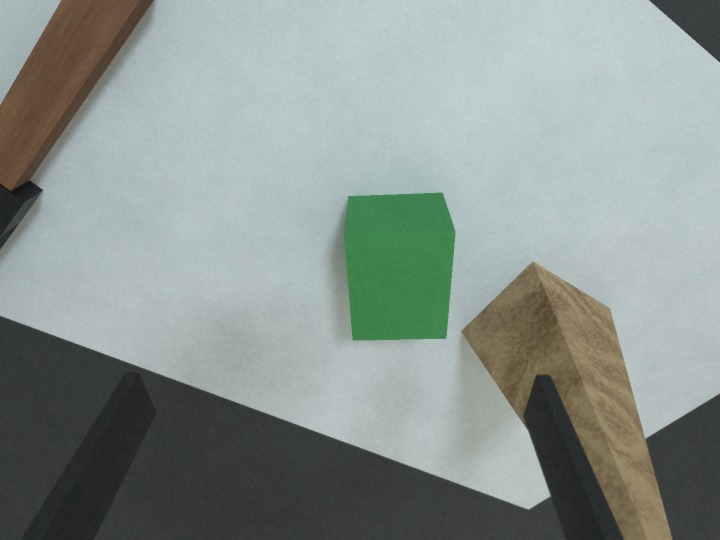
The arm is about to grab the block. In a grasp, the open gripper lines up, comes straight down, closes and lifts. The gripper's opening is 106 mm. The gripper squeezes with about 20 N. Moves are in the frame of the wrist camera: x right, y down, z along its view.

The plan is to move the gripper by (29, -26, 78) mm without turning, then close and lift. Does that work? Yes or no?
Yes
